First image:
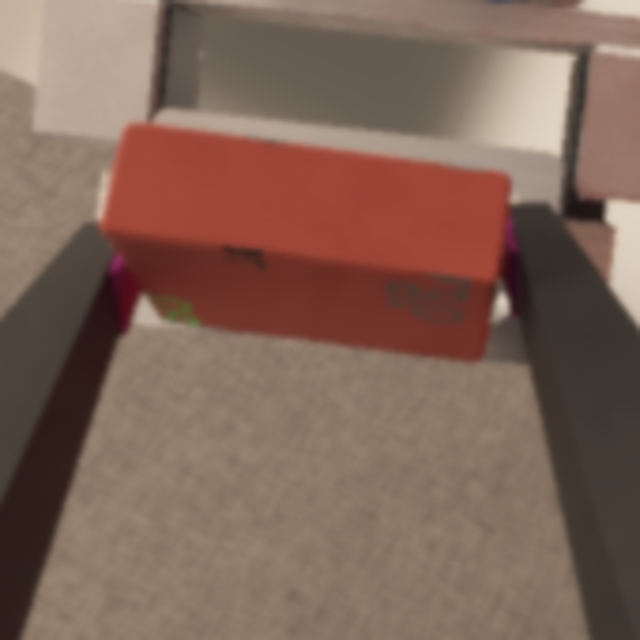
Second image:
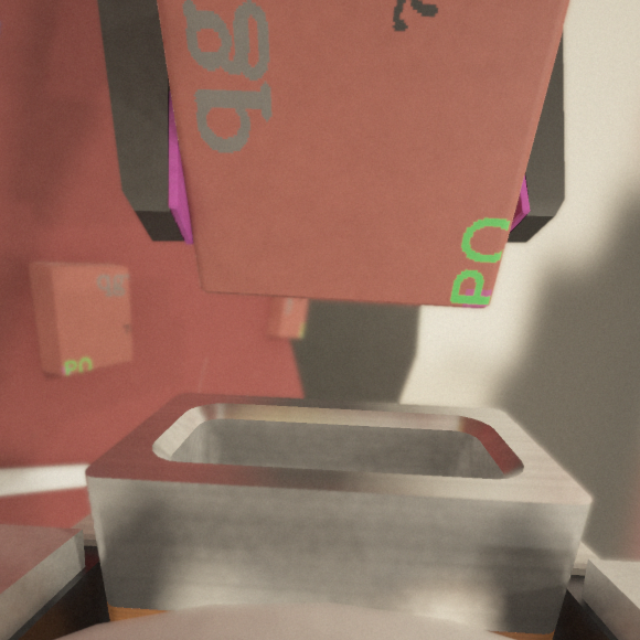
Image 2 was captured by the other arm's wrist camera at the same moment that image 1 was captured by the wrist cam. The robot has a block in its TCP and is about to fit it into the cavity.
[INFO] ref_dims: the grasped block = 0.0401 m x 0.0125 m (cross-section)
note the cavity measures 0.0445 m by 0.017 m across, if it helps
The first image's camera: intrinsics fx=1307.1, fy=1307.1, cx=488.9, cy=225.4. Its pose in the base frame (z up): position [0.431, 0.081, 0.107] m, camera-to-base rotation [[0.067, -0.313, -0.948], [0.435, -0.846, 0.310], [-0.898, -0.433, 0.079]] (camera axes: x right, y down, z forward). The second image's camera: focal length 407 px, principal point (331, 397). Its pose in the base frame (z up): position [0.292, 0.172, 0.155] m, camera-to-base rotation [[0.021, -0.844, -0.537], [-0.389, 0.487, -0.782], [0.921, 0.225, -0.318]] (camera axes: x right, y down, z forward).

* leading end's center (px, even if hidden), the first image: (327, 295)
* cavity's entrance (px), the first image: (347, 236)
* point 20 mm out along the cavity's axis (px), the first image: (335, 224)
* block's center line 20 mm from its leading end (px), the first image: (317, 241)
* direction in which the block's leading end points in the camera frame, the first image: [-0.06, 0.34, 0.94]
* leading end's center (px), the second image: (344, 287)
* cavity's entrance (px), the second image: (337, 434)
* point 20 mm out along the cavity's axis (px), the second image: (345, 292)
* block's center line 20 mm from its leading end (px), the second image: (353, 126)
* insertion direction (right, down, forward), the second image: [-0.04, 0.94, 0.33]
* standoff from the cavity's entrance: 20.0 mm
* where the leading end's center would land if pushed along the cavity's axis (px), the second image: (338, 412)
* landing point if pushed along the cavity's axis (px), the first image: (341, 300)

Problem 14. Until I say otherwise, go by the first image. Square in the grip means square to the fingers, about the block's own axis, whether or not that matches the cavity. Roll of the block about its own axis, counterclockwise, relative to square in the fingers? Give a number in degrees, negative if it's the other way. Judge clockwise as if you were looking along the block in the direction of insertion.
-11.1

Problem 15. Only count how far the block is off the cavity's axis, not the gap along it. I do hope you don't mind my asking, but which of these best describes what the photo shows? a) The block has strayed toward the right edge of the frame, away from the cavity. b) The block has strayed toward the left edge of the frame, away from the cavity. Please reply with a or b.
b

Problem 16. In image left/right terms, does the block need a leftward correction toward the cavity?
No

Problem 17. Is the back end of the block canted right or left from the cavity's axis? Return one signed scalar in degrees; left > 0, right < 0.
-1.5

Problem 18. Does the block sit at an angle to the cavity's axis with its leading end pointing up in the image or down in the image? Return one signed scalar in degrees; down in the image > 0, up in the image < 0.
15.0

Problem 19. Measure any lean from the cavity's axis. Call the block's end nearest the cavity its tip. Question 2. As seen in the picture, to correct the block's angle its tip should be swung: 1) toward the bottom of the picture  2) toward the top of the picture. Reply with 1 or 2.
2

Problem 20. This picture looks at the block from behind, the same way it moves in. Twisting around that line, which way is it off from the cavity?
Clockwise.

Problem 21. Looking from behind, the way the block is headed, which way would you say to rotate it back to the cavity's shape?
Counterclockwise.

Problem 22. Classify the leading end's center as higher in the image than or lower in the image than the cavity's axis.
lower

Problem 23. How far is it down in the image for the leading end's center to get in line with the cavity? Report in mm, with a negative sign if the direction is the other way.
-8.8

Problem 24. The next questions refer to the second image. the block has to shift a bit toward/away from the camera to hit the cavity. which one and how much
toward, 8.8 mm

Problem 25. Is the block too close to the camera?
No.
